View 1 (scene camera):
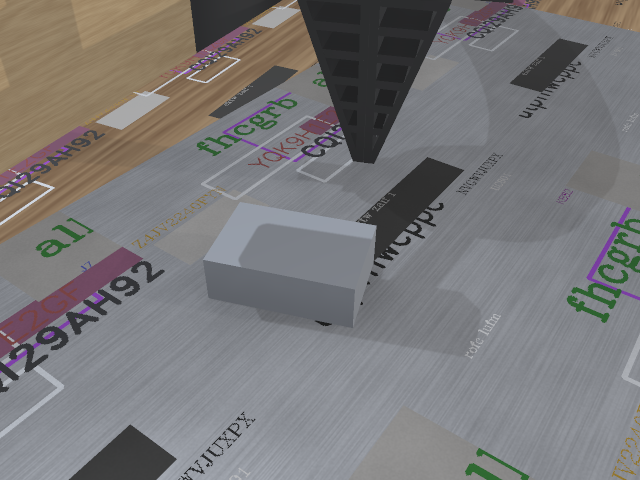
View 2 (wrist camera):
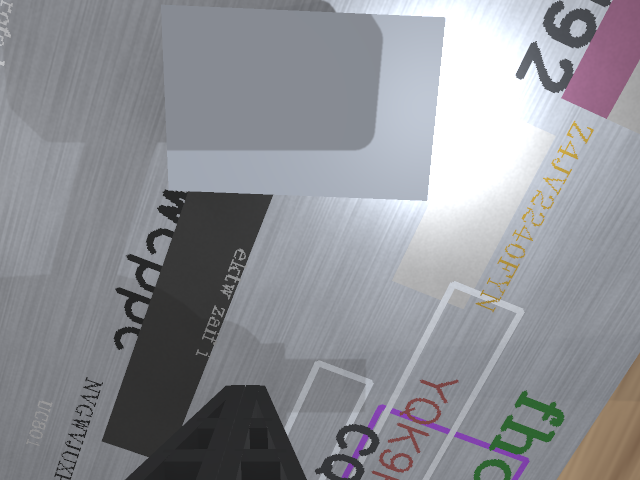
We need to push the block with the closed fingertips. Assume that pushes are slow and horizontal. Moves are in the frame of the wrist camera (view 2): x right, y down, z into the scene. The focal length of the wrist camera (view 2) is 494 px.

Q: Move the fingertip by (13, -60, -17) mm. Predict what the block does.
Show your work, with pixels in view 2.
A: The push goes from (246, 405) to (295, 148).
In view 2, it goes mostly up.
The center of mass is at (302, 107).
The push's line passes through the center of mass.
Pushing up, through the center of mass, slides it with almost no turn.
Answer: It slides along with almost no turn.

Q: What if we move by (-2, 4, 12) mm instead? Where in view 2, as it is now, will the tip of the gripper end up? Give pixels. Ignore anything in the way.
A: (247, 405)
